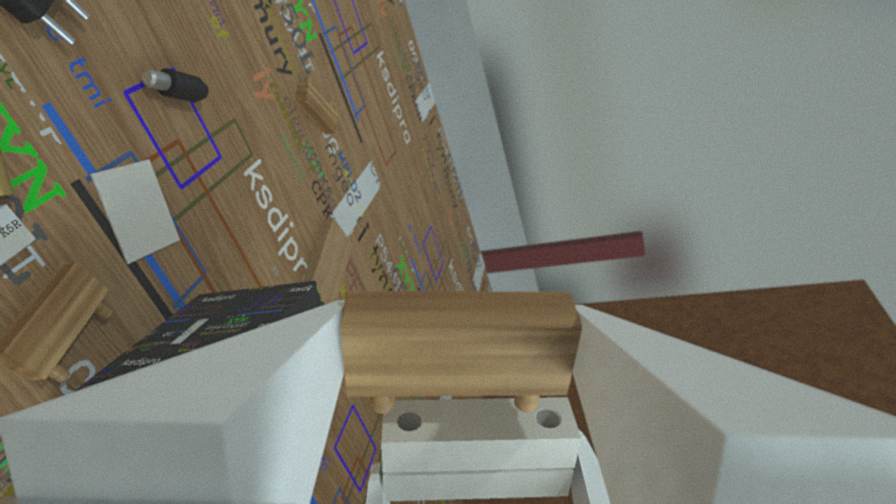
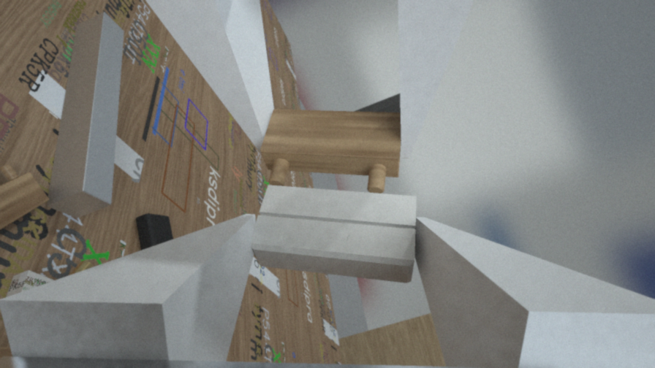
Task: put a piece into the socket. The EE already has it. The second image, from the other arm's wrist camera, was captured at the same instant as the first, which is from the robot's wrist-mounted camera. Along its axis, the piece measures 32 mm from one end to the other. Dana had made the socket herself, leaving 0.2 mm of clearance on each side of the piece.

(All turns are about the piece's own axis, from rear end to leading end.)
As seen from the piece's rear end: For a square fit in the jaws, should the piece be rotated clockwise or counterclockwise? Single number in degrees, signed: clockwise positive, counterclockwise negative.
3
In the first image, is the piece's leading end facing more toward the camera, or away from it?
Away
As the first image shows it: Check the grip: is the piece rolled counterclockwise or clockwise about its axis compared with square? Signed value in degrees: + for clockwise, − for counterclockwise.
-3
